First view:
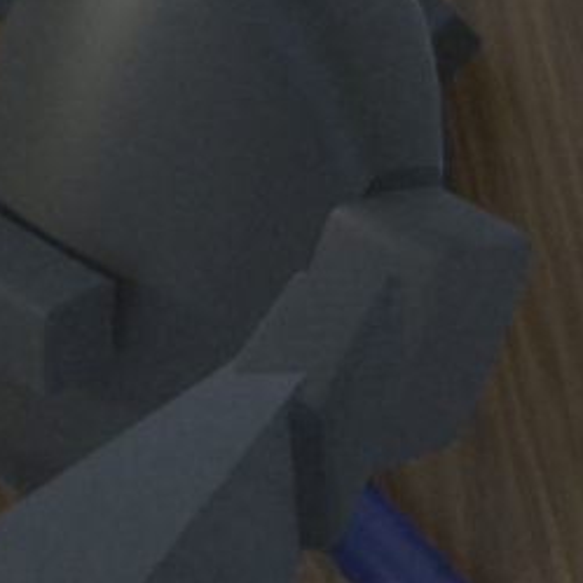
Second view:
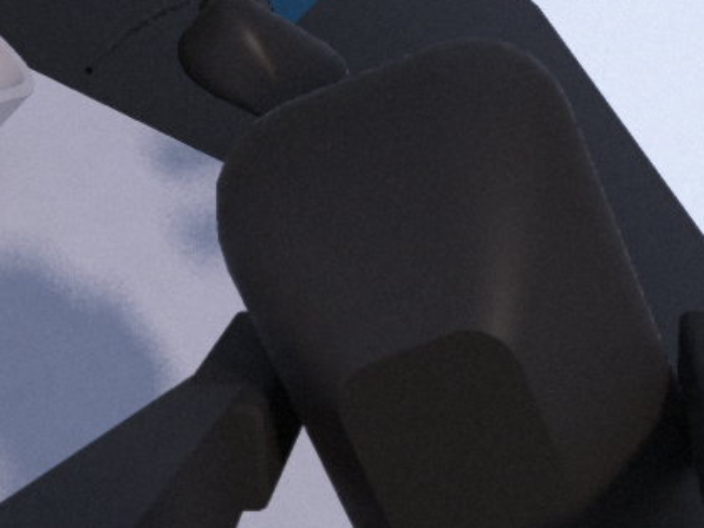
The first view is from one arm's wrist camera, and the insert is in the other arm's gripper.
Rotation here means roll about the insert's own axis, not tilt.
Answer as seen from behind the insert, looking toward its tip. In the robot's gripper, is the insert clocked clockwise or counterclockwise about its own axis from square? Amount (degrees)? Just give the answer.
counterclockwise, 21°

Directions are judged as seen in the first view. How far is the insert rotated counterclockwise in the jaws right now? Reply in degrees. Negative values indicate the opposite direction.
-21

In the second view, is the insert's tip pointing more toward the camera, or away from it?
away

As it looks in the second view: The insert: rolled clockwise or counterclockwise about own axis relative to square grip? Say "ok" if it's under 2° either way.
counterclockwise
